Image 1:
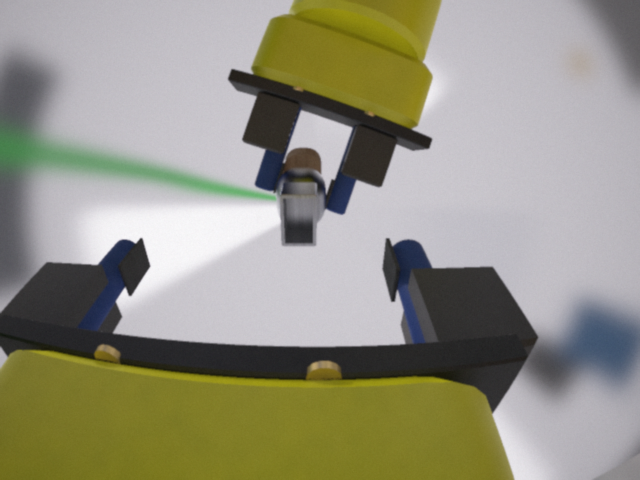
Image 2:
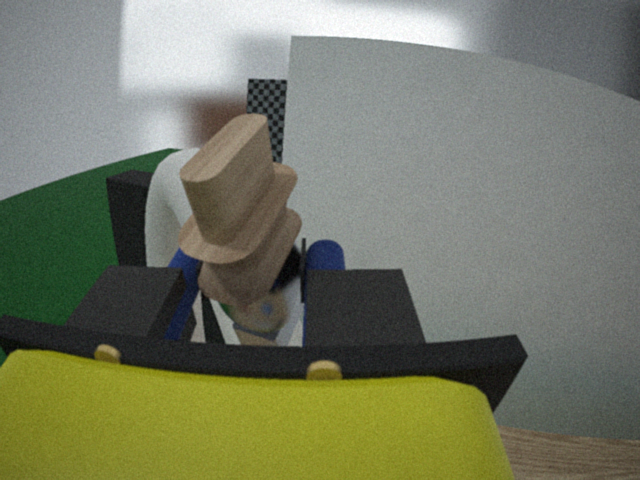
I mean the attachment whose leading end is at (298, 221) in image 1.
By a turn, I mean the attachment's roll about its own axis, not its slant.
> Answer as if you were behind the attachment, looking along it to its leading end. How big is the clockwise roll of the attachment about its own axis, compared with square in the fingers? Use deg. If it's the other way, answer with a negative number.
19
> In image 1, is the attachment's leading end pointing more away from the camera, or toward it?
toward
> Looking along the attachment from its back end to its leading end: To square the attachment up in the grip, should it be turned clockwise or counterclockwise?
counterclockwise
